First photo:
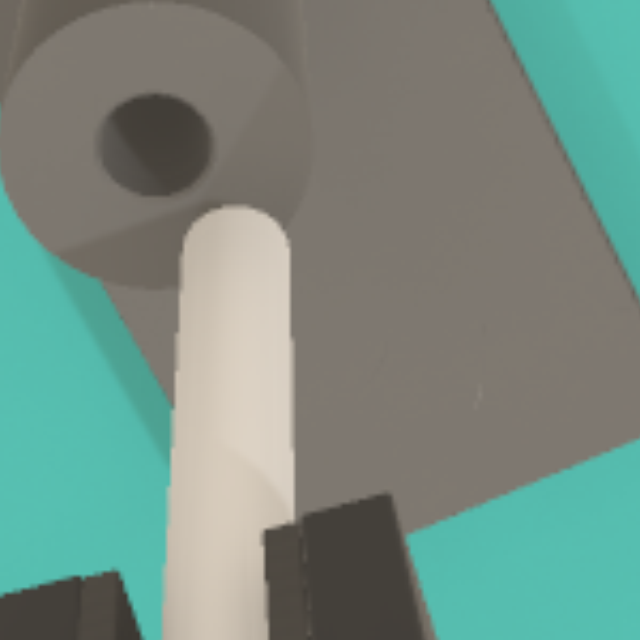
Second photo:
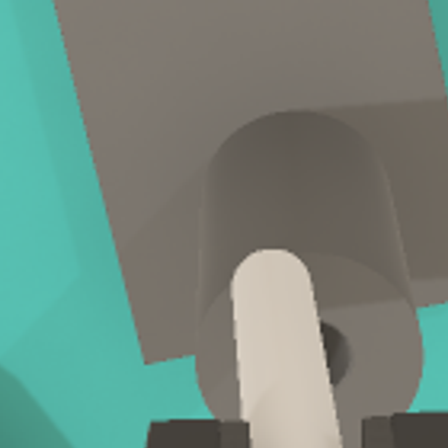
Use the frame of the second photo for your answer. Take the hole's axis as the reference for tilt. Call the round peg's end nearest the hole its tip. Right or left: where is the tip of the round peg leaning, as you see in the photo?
left
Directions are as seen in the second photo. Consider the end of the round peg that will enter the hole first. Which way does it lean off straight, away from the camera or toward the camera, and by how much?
Away from the camera, 3°
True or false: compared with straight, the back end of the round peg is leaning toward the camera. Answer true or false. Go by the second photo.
true
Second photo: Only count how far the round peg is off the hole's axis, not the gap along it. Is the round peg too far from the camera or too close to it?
Too close to the camera, by 9 mm.
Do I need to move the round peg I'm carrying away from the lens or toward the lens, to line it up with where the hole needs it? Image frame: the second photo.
I need to move it away from the lens.
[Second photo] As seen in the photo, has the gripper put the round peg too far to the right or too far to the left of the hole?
It has put it too far to the left.
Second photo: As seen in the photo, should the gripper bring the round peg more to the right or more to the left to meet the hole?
It should bring it more to the right.
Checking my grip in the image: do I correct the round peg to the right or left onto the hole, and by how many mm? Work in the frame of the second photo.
Right, 3 mm
